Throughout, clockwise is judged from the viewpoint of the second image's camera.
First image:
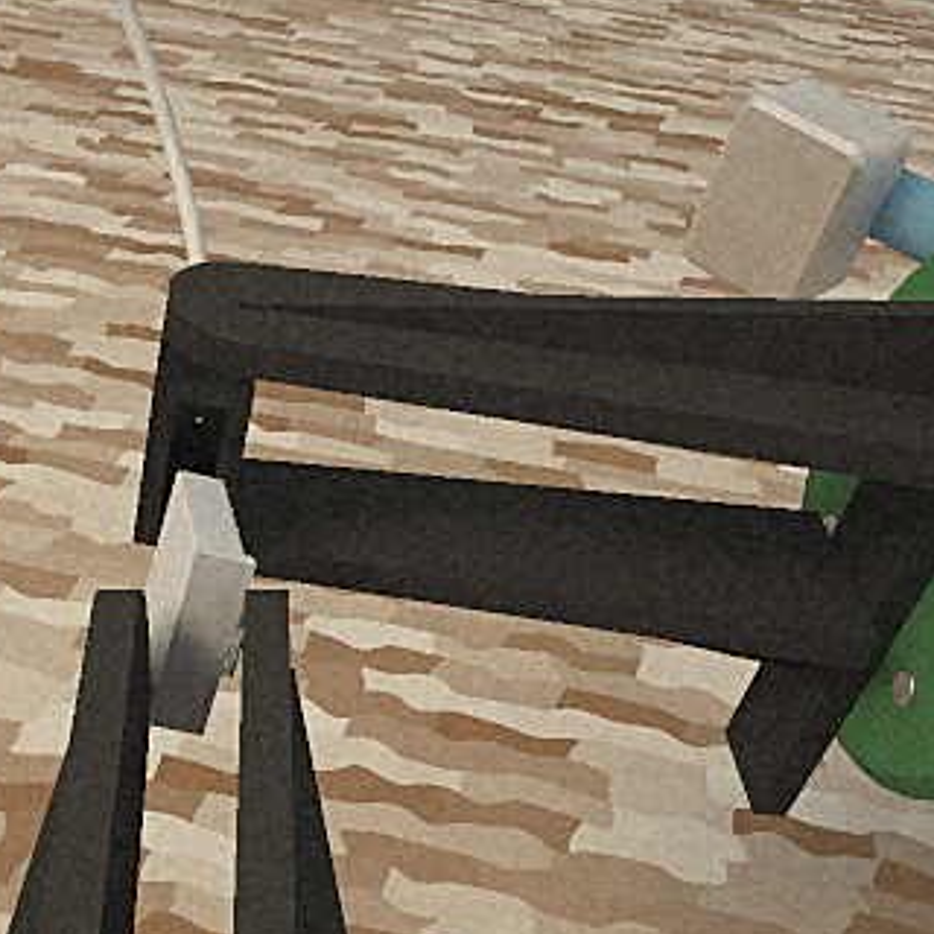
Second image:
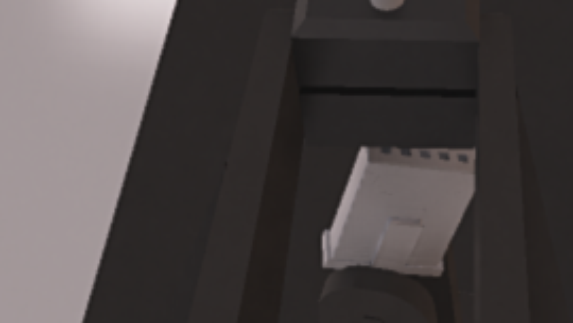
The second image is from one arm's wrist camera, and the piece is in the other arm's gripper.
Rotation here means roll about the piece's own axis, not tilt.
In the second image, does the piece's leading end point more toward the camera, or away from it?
toward
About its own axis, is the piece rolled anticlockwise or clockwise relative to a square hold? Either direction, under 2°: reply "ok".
anticlockwise
